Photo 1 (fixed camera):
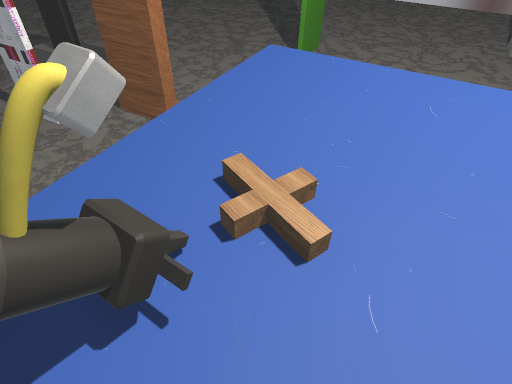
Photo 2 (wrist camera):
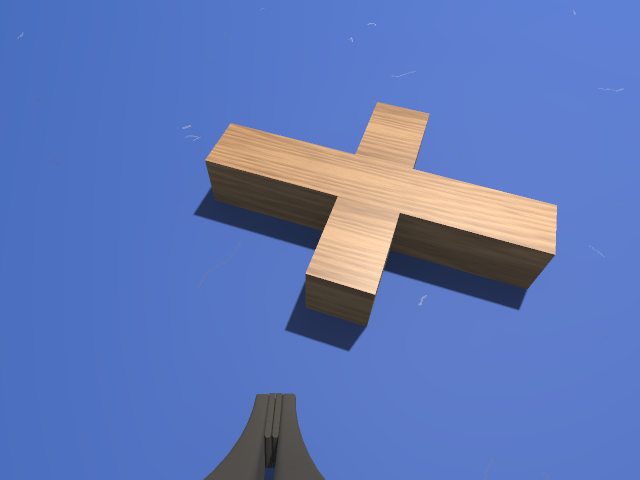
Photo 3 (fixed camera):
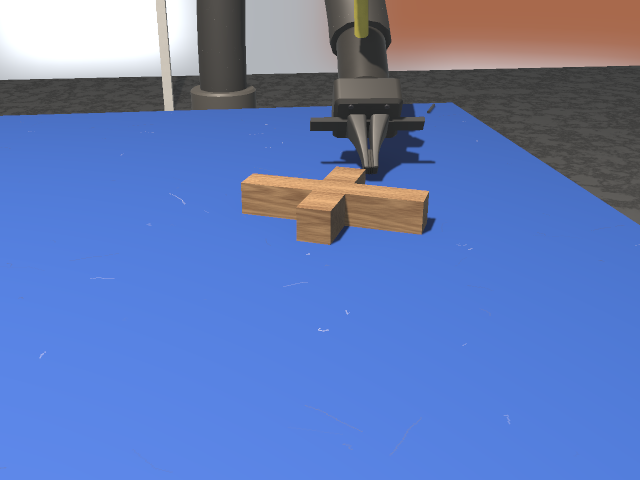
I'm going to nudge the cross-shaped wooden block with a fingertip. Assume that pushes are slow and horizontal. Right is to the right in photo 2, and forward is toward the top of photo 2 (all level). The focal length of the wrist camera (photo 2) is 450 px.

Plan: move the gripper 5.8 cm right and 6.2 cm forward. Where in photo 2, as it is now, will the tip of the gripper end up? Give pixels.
(422, 255)

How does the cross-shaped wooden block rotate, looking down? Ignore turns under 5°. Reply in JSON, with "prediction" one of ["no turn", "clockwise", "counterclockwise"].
{"prediction": "counterclockwise"}

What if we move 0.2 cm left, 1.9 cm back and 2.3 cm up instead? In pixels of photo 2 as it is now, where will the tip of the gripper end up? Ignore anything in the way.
(260, 456)

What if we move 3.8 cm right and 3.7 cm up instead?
(410, 369)

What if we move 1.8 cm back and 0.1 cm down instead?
(271, 468)

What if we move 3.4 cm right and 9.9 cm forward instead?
(361, 190)
